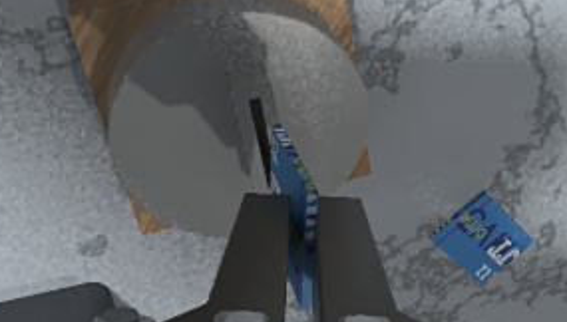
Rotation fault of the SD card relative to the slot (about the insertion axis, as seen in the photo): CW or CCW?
CW
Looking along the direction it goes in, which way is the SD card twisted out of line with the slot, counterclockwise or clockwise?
It's twisted 14° clockwise out of line.
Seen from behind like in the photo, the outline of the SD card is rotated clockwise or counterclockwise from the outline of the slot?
clockwise
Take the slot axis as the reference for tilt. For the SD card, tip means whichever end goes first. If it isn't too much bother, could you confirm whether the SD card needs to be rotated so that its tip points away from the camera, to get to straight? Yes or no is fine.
No
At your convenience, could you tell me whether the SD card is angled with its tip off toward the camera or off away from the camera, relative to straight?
Away
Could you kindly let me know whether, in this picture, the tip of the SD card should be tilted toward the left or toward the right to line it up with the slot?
The tip should be tilted toward the right.
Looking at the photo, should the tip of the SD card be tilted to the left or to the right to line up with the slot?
To the right.
